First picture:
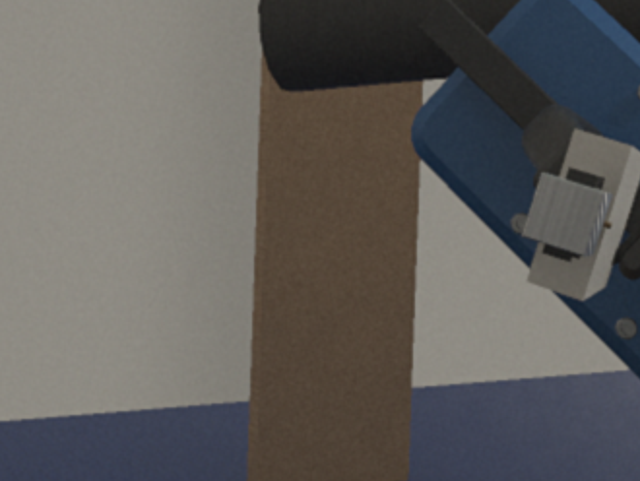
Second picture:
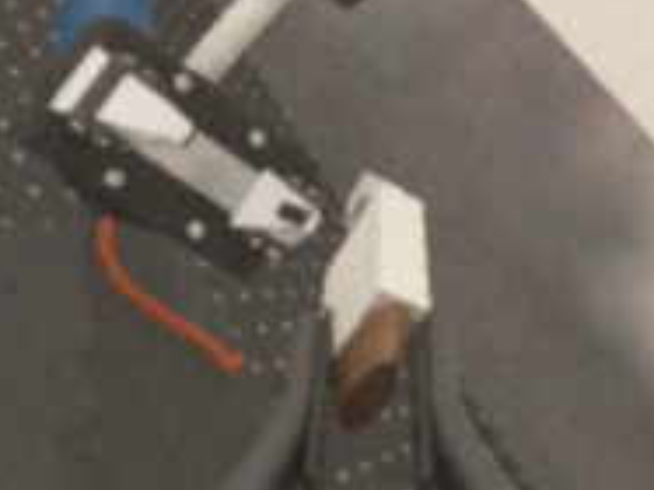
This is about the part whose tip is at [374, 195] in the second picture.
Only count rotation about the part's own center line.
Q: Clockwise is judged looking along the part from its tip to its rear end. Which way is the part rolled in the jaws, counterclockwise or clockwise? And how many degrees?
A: counterclockwise, 26.7°
